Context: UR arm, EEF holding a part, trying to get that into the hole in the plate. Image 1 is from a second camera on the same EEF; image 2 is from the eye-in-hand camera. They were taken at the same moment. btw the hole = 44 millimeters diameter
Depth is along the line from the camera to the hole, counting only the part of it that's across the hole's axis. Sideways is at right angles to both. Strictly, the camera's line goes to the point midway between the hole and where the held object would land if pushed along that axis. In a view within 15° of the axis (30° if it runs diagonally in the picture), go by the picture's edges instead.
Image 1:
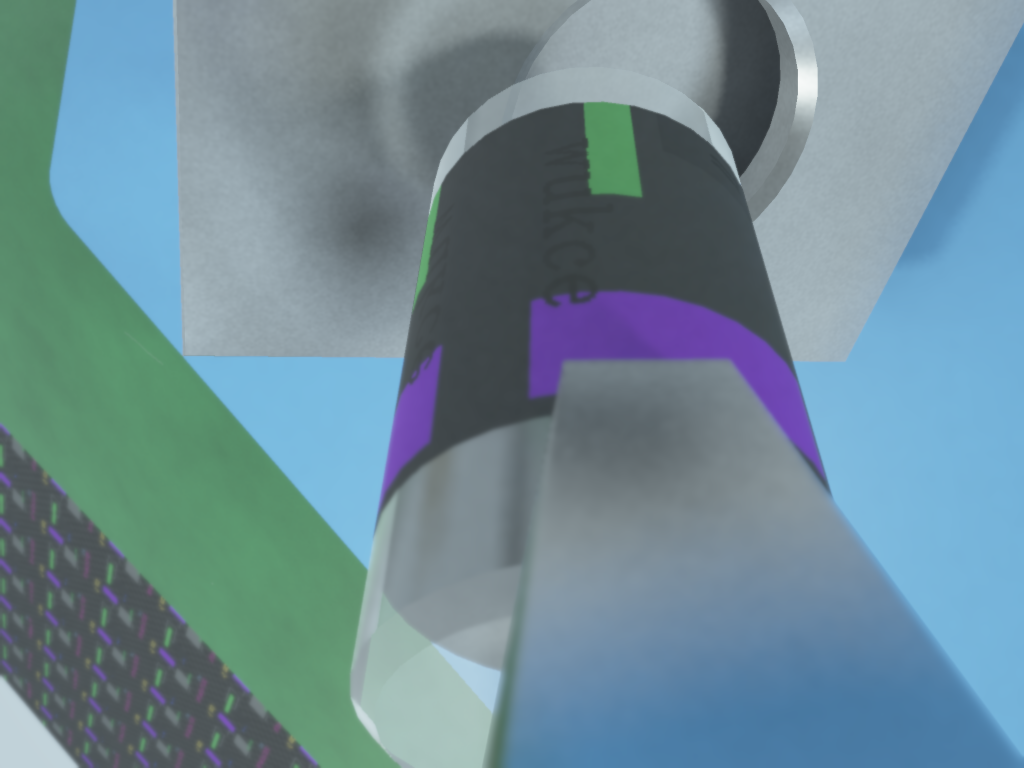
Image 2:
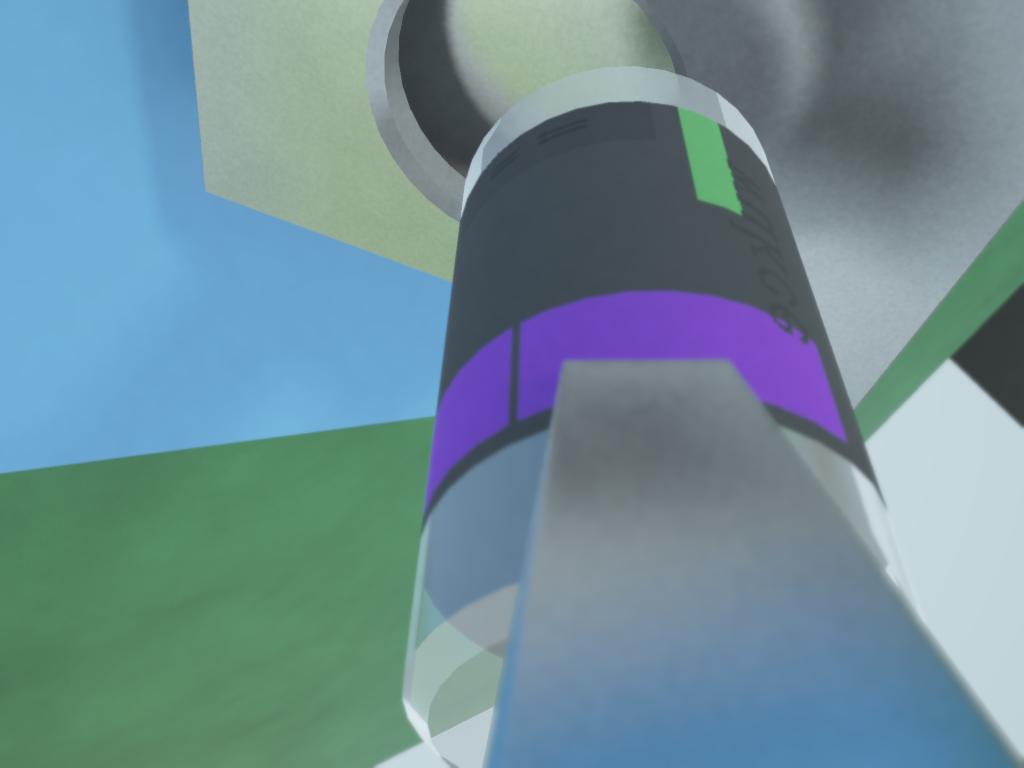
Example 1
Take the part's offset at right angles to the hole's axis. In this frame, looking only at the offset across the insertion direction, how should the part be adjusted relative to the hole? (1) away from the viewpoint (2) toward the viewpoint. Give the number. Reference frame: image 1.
1

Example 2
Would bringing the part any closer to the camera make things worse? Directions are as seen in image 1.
Yes

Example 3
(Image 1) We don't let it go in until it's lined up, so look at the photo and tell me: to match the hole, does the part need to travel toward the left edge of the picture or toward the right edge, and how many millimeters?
Toward the right edge, 13.5 mm

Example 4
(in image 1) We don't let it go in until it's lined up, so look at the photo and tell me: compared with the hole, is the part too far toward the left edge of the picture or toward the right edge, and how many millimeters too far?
Toward the left edge, 13.5 mm

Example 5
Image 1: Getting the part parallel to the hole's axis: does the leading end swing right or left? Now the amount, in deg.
15° left

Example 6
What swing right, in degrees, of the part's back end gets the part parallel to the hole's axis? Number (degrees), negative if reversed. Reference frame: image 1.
15
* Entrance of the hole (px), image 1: (661, 135)
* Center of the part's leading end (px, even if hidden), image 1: (583, 204)
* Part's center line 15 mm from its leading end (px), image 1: (587, 276)
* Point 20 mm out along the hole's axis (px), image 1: (719, 202)
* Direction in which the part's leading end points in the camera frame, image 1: [0.03, -0.69, 0.72]
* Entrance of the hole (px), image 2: (523, 113)
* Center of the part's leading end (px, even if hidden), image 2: (613, 204)
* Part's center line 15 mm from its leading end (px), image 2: (621, 276)
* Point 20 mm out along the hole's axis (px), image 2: (477, 194)
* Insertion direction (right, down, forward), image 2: [0.30, -0.70, 0.64]
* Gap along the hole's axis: 16.7 mm
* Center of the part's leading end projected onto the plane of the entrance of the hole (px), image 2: (641, 134)
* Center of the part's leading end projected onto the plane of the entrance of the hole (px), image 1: (547, 147)
